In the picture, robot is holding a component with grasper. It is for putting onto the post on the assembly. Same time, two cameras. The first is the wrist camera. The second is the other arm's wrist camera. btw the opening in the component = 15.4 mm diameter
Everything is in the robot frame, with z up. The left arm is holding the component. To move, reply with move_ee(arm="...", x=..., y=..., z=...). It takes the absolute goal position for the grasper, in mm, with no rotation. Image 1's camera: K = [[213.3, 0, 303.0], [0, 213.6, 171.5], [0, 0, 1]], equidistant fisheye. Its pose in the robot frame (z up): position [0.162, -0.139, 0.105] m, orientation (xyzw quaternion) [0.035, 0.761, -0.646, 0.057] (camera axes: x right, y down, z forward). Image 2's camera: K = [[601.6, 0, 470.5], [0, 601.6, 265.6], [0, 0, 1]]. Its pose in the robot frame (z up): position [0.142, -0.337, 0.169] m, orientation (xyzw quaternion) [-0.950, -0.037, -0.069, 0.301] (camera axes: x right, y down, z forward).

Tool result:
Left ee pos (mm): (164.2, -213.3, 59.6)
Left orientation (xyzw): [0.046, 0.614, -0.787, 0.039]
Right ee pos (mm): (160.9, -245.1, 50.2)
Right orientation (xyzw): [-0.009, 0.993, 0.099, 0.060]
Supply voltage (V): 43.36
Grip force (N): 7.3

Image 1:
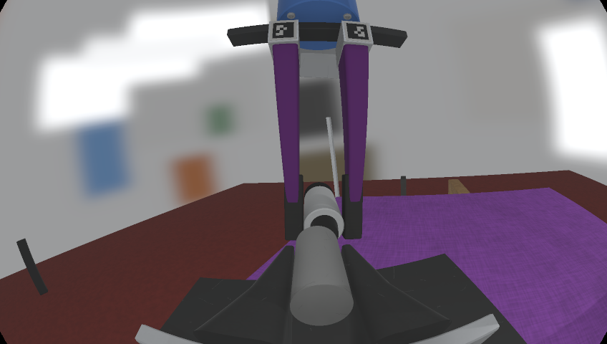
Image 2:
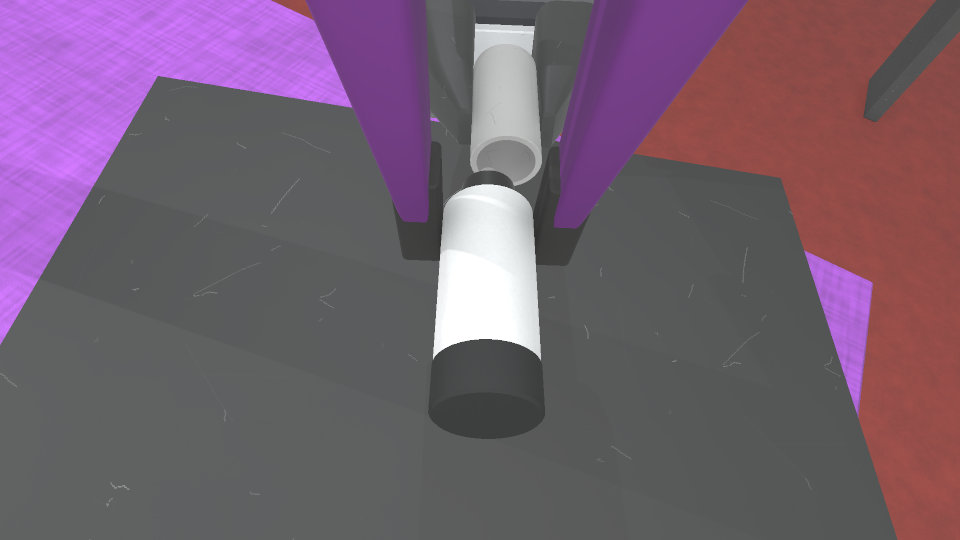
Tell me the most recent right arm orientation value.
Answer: [-0.009, 0.993, 0.099, 0.060]
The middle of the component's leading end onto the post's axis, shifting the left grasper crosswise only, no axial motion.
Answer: move_ee(arm="left", x=159.7, y=-213.4, z=58.2)
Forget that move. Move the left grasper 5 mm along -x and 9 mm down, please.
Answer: move_ee(arm="left", x=159.2, y=-213.3, z=50.6)
